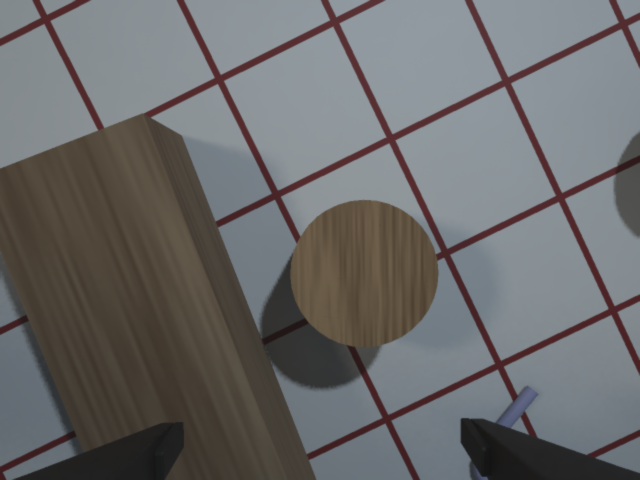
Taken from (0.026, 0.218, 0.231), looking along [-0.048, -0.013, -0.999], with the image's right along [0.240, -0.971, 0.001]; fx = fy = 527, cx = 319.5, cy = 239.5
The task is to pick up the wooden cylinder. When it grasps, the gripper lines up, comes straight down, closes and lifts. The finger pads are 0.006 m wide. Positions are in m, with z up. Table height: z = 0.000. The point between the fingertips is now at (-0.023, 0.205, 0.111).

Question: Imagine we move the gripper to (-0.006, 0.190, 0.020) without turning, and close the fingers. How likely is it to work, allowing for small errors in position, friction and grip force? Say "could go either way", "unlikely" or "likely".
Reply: could go either way

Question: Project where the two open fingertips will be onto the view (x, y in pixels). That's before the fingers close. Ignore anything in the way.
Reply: (287, 309) and (446, 307)

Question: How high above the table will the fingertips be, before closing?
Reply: 0.020 m
